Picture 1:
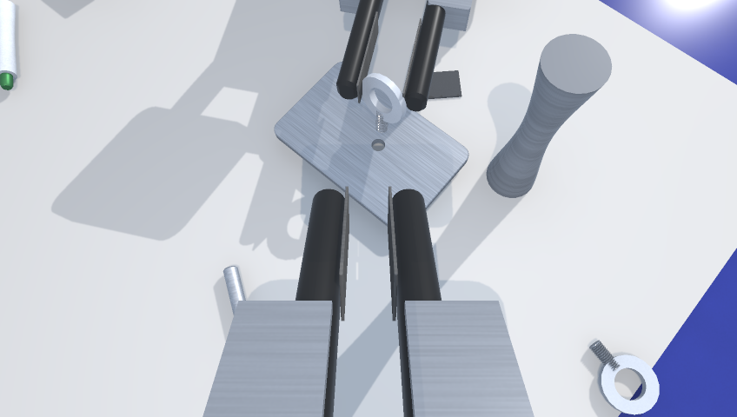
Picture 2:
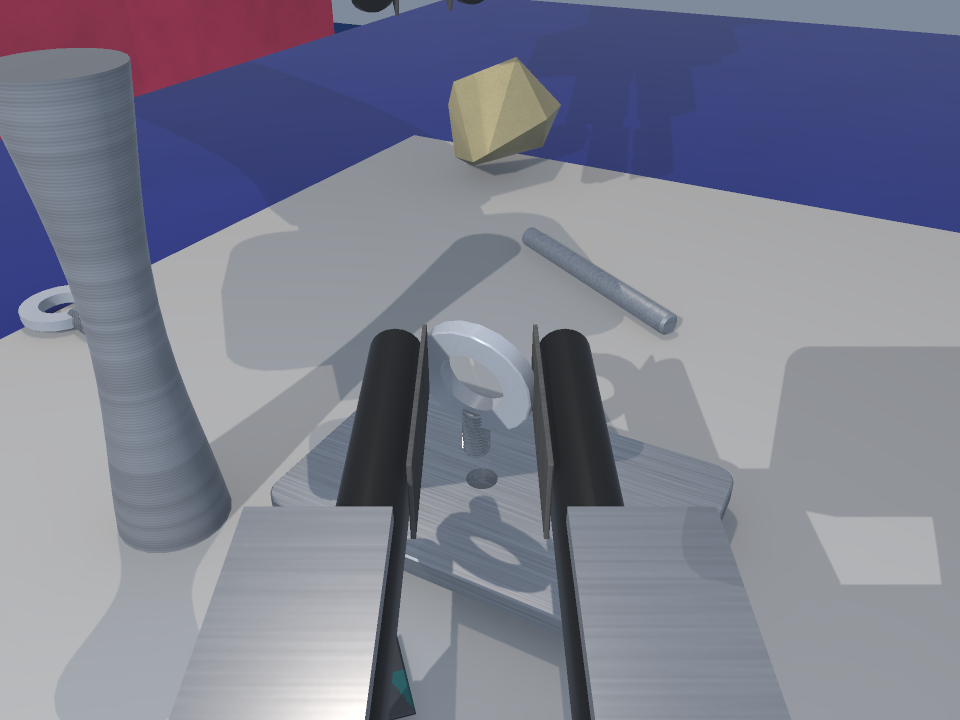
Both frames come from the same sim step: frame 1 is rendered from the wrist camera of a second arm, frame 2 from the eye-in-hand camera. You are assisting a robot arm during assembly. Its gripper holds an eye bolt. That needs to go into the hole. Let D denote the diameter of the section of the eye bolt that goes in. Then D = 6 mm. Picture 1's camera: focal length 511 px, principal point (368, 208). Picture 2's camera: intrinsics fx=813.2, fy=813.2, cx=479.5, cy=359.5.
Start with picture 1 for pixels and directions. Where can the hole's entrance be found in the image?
(378, 145)
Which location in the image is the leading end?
(381, 128)
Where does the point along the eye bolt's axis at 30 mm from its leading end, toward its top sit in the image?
(383, 85)
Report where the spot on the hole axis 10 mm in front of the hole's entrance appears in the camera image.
(377, 136)
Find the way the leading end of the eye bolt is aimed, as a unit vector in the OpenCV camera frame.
[-0.01, 0.52, 0.86]
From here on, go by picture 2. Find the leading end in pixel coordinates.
(476, 447)
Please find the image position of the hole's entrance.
(481, 478)
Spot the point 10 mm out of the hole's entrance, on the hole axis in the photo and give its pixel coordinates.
(481, 443)
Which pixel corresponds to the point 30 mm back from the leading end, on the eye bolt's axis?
(475, 345)
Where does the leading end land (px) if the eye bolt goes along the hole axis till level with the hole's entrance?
(476, 488)
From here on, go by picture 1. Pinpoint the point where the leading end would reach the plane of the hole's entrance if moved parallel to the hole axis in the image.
(381, 139)
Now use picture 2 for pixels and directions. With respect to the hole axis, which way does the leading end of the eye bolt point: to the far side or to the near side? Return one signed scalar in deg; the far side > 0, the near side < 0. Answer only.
13
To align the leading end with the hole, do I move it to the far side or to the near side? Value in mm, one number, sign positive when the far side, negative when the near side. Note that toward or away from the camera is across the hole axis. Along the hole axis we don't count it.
3.4
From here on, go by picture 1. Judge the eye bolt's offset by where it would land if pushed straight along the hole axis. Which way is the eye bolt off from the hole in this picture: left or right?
right
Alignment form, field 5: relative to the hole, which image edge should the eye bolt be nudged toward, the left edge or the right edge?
Left edge
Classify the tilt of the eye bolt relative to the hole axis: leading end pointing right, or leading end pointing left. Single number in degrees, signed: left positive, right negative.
3
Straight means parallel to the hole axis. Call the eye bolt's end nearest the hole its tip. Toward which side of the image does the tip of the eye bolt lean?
Left
